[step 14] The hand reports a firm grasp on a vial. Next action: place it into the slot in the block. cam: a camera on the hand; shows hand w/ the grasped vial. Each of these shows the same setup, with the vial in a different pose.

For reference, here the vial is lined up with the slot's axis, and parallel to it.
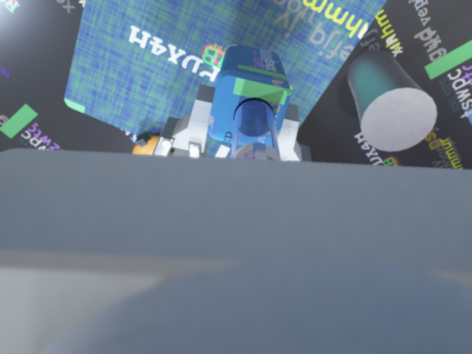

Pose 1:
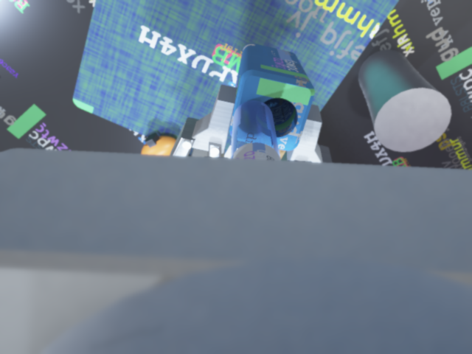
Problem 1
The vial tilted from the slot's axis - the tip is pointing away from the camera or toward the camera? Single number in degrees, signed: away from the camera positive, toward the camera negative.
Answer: -0.1
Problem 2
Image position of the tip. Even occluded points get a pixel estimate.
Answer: (253, 118)
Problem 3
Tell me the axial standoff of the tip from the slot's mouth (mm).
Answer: 0.2 mm

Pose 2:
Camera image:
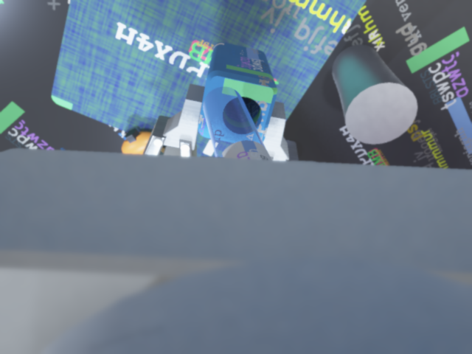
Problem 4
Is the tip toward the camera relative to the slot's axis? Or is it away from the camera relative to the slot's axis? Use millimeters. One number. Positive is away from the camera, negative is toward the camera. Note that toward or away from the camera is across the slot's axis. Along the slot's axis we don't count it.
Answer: -9.5
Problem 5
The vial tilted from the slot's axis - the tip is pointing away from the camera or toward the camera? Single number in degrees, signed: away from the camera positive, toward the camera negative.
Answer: -5.5
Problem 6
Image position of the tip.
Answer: (222, 105)
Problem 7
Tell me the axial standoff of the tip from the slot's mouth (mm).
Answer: 10.9 mm

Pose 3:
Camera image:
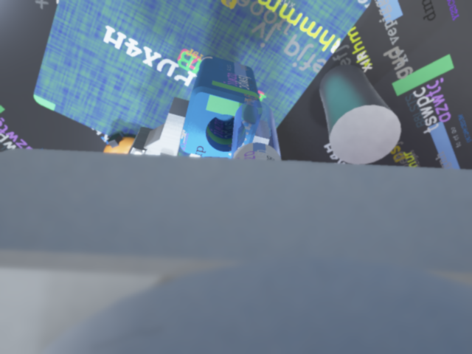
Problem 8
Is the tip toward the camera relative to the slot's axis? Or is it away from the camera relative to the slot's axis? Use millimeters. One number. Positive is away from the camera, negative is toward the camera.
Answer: -7.7
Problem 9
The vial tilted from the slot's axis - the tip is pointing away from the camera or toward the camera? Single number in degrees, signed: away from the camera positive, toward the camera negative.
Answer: +0.4
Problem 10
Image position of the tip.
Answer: (254, 118)
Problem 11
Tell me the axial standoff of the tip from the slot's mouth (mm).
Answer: 2.6 mm
